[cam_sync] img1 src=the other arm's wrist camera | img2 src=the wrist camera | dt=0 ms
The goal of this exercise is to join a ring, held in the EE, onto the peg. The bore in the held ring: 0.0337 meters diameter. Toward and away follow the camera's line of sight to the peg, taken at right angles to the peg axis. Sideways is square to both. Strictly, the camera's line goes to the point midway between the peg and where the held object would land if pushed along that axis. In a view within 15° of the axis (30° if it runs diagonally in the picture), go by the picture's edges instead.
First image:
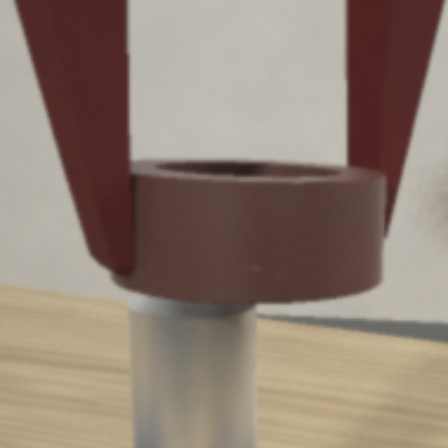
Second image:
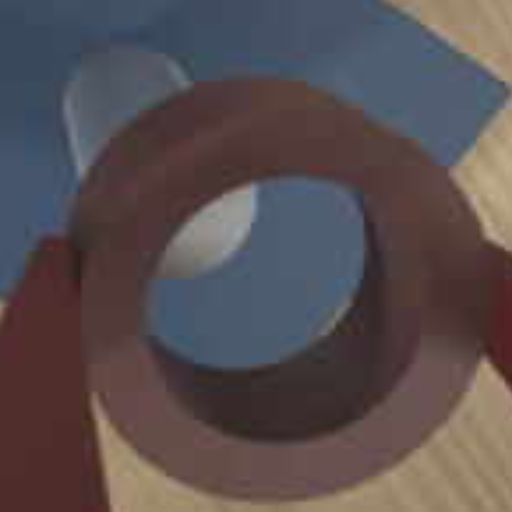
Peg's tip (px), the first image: (193, 302)
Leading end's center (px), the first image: (251, 276)
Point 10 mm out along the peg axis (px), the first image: (191, 250)
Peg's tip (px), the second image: (173, 202)
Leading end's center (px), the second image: (243, 254)
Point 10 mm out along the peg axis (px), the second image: (185, 229)
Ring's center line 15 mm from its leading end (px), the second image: (274, 297)
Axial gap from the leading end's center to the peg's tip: 5.2 mm
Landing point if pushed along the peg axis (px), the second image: (235, 240)
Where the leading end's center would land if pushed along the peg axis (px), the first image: (251, 303)
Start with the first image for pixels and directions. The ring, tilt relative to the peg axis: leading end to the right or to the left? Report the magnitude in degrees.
0°
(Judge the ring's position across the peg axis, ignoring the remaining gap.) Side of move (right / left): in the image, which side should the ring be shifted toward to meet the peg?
Left
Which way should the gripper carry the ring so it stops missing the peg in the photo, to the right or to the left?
It should carry it to the left.
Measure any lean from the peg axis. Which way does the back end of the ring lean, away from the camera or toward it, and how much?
Away from the camera, 3 degrees.
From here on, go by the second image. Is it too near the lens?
No
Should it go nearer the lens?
Yes
